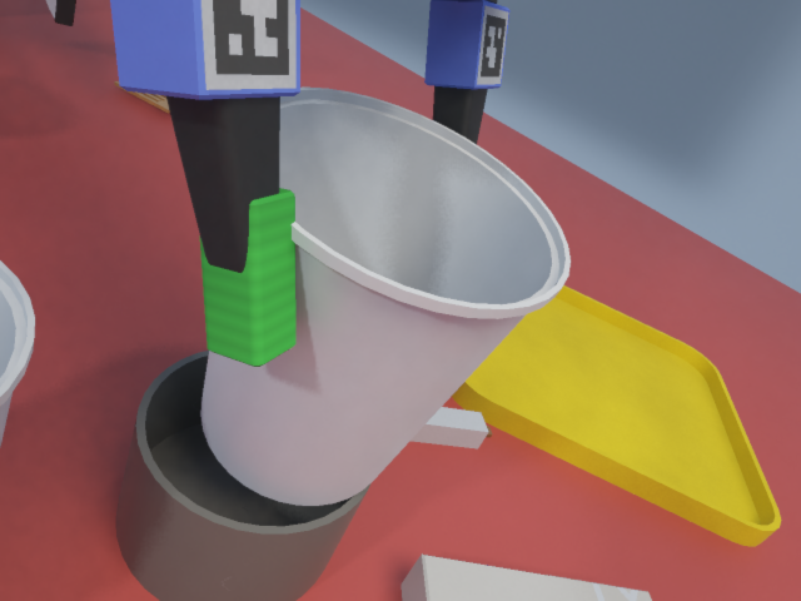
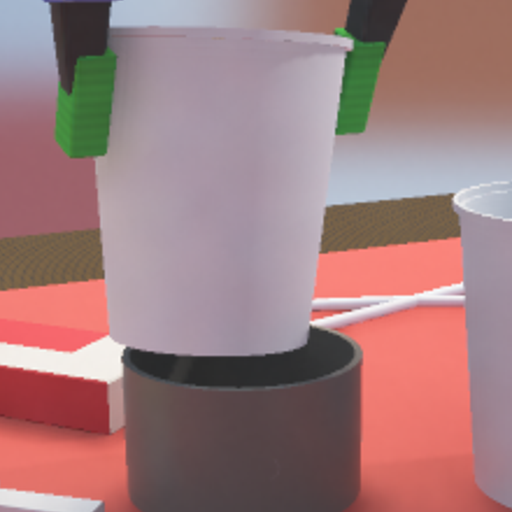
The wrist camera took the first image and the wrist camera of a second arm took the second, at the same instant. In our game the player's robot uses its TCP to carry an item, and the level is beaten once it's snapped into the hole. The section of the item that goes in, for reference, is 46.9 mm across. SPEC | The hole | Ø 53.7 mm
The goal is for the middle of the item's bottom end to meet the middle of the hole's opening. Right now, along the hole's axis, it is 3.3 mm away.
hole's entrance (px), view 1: [265, 426]
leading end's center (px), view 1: [300, 416]
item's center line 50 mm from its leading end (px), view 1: [374, 264]
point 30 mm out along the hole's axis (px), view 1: [301, 332]
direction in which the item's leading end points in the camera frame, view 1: [-0.39, 0.71, 0.59]
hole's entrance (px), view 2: [242, 351]
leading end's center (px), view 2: [208, 337]
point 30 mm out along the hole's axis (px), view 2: [240, 227]
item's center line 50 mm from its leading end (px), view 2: [214, 123]
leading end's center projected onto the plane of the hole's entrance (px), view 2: [209, 350]
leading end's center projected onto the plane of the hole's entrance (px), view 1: [296, 425]
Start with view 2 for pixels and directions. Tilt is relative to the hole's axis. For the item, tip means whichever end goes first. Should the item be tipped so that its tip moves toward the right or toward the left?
Its tip should move toward the right.
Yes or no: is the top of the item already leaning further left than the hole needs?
no
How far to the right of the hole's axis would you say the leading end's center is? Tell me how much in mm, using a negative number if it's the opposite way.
-7.8
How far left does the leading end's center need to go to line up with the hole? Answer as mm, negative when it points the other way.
-7.8
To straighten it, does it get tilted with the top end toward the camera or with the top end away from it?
Top toward
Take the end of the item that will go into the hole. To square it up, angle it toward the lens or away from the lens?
Away from the lens
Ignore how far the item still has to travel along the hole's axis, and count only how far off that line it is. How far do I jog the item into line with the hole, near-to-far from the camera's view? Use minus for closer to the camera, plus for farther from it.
-1.2 mm
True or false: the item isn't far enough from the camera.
False
